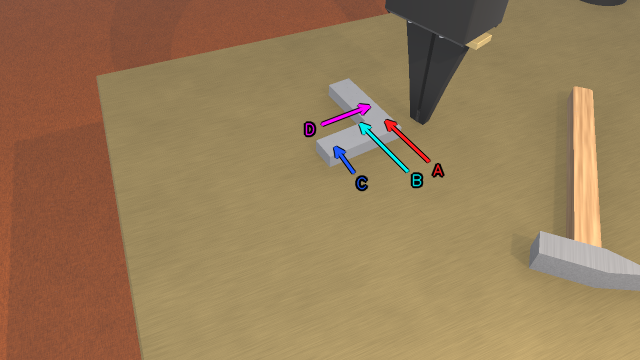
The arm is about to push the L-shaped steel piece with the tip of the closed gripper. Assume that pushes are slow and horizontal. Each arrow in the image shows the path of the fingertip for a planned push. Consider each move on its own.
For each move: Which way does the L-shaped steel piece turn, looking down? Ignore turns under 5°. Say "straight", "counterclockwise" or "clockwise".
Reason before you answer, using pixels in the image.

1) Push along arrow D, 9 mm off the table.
Center of mass: (357, 122)
Path: (322, 124) to (368, 106)
Looking along the push, its line passes 13 mm left of the center of mass.
Pushing on the left turns it clockwise.
Answer: clockwise

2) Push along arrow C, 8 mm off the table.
Center of mass: (357, 122)
Path: (353, 172) to (335, 148)
Looking along the push, its line passes 39 mm left of the center of mass.
Pushing on the left turns it clockwise.
Answer: clockwise
